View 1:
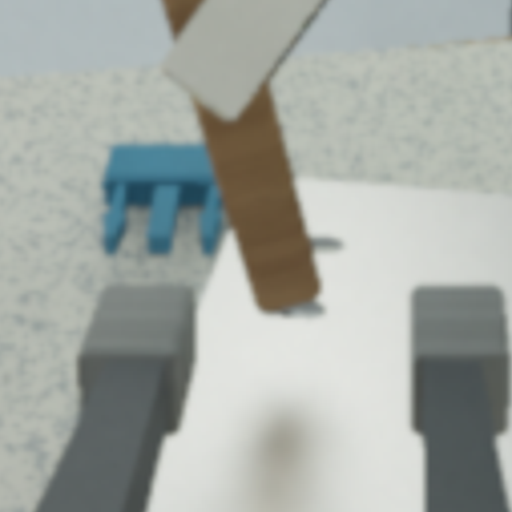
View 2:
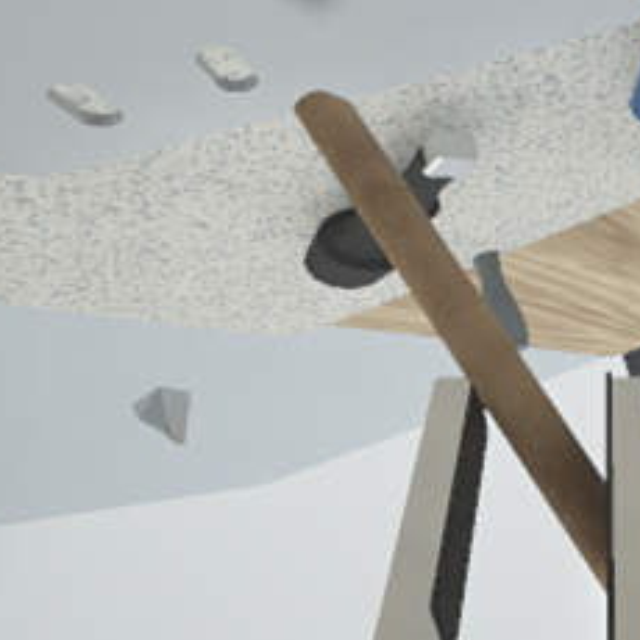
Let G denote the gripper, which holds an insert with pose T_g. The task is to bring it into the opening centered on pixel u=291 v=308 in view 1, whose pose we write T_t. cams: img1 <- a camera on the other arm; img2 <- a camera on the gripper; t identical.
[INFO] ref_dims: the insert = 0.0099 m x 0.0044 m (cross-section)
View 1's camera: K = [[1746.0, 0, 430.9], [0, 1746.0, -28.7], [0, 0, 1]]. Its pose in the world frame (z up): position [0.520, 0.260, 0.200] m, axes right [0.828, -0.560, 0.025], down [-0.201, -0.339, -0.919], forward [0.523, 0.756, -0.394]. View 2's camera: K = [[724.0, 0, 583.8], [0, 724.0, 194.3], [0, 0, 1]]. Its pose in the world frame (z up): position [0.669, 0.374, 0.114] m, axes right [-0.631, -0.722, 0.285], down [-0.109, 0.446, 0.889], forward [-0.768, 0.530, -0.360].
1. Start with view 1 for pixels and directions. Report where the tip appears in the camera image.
(288, 294)

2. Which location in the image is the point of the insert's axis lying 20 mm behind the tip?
(261, 199)

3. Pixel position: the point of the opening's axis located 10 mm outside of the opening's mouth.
(291, 250)

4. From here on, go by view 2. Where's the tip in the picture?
(323, 107)

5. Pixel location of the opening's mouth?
(227, 70)

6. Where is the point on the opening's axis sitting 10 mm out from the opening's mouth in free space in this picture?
(236, 137)

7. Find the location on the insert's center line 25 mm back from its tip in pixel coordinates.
(432, 272)

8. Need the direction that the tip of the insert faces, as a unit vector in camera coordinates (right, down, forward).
[-0.58, -0.79, 0.20]

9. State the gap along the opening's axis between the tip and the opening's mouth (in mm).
10.1

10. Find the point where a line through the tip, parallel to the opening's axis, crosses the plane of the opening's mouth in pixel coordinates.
(311, 40)

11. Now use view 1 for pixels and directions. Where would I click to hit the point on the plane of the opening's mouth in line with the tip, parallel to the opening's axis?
(289, 355)

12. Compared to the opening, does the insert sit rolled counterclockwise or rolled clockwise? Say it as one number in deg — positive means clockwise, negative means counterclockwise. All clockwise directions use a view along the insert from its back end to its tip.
-18

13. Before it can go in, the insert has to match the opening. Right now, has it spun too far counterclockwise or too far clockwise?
counterclockwise

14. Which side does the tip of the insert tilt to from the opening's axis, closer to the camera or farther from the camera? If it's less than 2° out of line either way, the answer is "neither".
farther

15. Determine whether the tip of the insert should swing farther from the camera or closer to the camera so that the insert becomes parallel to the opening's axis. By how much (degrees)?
17° closer

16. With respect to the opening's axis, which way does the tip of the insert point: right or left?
right

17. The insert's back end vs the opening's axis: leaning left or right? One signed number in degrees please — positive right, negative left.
-10

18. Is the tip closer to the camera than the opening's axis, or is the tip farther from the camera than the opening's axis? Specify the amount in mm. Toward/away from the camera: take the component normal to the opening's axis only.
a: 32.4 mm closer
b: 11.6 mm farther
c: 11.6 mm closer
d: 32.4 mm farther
c

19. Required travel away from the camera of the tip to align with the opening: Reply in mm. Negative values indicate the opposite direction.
11.6

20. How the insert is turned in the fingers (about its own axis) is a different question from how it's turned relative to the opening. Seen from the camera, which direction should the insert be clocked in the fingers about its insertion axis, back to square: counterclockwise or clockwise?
clockwise

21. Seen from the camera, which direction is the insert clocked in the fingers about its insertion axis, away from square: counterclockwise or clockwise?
counterclockwise

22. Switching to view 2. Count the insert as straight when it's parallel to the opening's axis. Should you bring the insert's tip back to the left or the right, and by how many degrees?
The right, 20°
